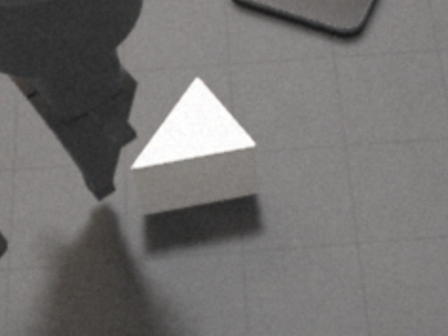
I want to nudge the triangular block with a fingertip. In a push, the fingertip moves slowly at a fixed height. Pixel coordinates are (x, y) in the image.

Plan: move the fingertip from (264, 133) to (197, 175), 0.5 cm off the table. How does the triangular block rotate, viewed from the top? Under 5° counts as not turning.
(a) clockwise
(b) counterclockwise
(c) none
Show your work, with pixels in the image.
In the image, it goes mostly left.
The center of mass is at (198, 154). Projected to the push's height, it's at (201, 173).
The push's line passes through the center of mass.
Pushing left, through the center of mass, slides it with almost no turn.
Answer: c
